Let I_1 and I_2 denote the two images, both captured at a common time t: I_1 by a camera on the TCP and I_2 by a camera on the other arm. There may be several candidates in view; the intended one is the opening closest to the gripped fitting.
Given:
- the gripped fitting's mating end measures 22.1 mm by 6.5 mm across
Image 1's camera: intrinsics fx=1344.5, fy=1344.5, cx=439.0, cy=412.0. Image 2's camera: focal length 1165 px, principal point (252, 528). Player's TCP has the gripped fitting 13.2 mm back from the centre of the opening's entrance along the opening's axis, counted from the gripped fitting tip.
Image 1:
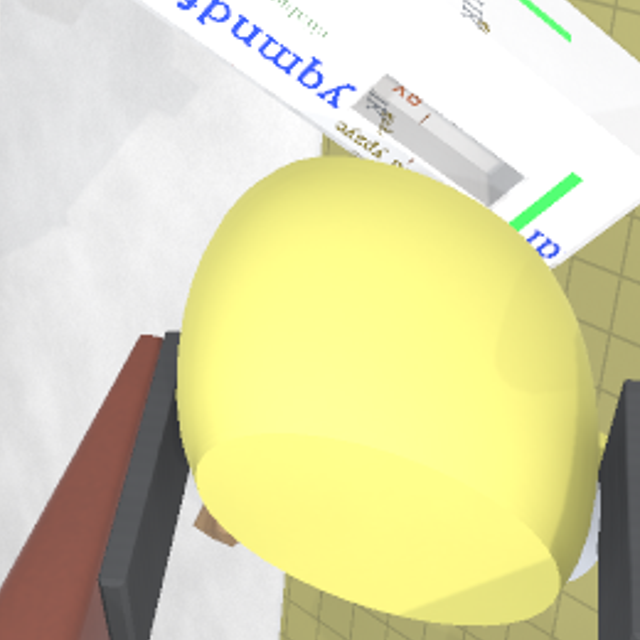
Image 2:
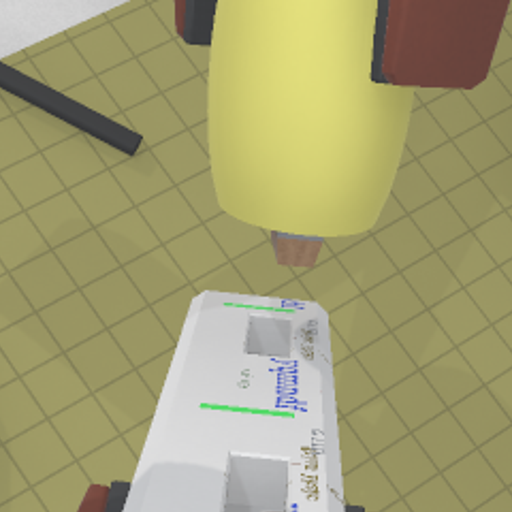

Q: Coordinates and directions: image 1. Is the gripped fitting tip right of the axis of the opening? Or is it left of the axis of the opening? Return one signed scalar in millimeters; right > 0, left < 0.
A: -1.4
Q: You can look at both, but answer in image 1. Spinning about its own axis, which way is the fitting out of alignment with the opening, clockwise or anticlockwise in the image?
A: It's out anticlockwise.
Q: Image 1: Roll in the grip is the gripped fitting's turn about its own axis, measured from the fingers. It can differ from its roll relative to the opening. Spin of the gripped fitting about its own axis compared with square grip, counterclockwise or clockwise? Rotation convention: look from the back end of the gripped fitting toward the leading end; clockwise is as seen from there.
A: clockwise
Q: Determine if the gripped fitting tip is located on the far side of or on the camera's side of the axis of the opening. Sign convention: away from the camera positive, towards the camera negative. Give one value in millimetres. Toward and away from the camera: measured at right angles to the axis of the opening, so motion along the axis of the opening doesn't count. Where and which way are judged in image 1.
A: +1.4
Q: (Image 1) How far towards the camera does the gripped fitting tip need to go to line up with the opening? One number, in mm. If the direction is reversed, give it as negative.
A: +1.4
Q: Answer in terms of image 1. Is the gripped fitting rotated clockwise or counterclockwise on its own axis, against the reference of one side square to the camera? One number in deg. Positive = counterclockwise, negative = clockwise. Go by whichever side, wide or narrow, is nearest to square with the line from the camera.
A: -31
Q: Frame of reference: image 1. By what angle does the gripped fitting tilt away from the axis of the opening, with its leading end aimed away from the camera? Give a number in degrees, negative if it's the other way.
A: 0
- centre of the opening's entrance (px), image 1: (439, 145)
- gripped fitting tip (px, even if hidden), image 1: (419, 224)
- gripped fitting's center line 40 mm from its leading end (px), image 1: (388, 497)
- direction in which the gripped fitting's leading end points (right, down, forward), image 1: [0.06, -0.76, 0.65]
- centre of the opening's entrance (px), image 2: (269, 334)
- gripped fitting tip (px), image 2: (291, 252)
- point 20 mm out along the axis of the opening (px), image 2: (283, 206)
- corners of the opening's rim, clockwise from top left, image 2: (251, 313), (291, 317), (290, 357), (245, 352)
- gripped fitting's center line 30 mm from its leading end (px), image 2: (314, 42)
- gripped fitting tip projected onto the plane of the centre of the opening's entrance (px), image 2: (281, 336)
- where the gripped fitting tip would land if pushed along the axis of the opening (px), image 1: (427, 153)
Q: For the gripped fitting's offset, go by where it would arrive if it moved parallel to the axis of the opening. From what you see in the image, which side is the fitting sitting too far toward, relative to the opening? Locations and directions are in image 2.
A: The right
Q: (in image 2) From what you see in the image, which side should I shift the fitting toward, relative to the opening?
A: The left
